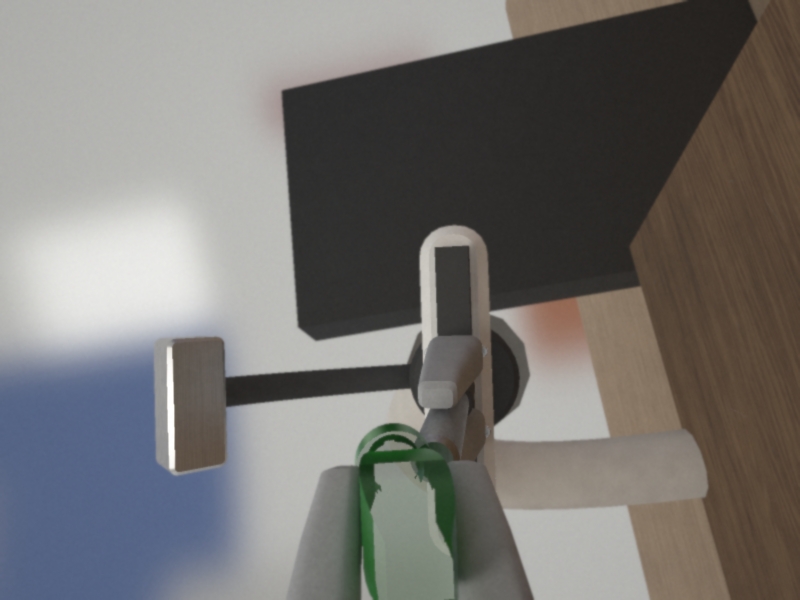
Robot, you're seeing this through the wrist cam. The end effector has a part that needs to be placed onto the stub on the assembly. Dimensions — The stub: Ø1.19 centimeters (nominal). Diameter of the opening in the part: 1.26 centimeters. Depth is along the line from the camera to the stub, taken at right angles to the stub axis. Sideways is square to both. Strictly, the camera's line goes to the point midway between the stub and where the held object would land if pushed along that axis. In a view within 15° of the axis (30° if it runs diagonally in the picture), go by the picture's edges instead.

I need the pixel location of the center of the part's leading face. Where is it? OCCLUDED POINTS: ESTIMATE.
(393, 461)

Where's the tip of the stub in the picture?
(434, 460)

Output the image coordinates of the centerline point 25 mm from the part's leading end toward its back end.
(402, 499)

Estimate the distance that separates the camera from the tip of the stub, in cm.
13.6 cm

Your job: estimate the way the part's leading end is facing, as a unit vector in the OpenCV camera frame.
[-0.08, 0.00, 1.00]

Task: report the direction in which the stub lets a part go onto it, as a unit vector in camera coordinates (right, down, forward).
[0.15, -0.04, 0.99]

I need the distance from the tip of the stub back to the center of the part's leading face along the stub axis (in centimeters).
0.2

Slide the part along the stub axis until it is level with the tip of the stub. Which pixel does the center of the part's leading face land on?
(394, 458)

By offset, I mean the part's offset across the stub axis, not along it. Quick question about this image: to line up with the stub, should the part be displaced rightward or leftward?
It should be displaced rightward.

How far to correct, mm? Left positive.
-9 mm

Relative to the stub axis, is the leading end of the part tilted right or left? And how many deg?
12 degrees left

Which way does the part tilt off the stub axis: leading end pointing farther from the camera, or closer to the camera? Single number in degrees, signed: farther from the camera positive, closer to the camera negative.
7

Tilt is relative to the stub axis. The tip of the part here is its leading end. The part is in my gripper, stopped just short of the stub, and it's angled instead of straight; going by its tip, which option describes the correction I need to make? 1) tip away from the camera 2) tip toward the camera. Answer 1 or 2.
2
